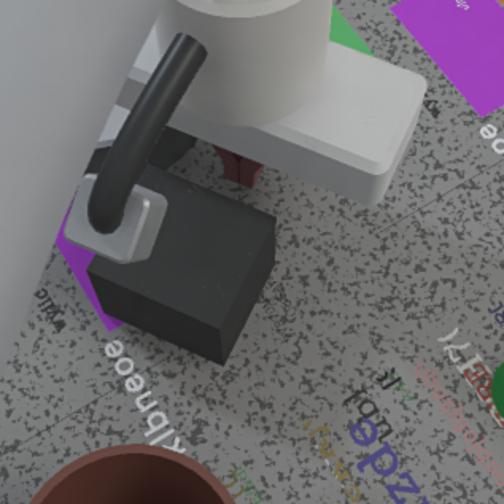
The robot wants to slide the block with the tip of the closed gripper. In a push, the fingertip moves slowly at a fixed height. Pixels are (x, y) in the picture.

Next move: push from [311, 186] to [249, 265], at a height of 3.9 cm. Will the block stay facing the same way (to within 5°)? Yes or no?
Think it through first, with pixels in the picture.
In the picture, it goes mostly down.
The center of mass is at [186, 266]. Projected to the push's height, it's at [184, 256].
The push's line passes right of the center of mass.
Pushing down, right of the center of mass, turns it clockwise.
Answer: No
